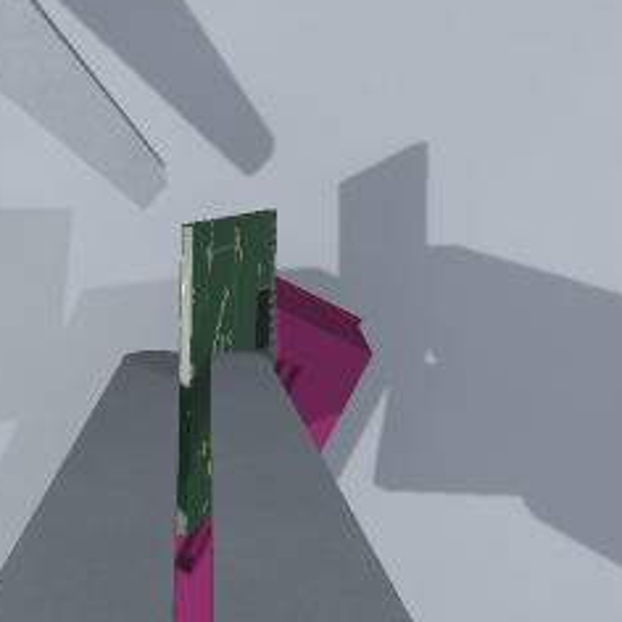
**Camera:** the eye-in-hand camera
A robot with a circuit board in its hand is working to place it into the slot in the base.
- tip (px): [269, 328]
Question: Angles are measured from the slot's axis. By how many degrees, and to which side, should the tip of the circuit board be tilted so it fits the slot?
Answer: 12.3° to the left
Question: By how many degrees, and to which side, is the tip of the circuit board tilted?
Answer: 12.3° to the right
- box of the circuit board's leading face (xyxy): [261, 209, 277, 446]
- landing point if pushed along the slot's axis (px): [267, 321]
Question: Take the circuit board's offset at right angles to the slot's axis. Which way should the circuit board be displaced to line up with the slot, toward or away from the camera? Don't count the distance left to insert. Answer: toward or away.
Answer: away
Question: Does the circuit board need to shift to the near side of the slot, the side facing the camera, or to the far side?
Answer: far
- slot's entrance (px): [234, 469]
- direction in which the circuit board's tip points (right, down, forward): [0.25, -0.04, 0.97]
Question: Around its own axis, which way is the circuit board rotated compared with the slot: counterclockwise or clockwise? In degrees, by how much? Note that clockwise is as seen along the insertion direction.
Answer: counterclockwise, 25.7 degrees
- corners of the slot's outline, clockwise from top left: [278, 360], [297, 369], [190, 575], [172, 567]
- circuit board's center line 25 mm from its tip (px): [238, 347]
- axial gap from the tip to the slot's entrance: 5.1 mm
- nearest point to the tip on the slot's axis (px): [234, 479]
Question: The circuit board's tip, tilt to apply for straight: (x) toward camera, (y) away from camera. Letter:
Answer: x
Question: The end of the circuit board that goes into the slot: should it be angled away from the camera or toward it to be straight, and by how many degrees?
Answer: Toward the camera, 8.3°
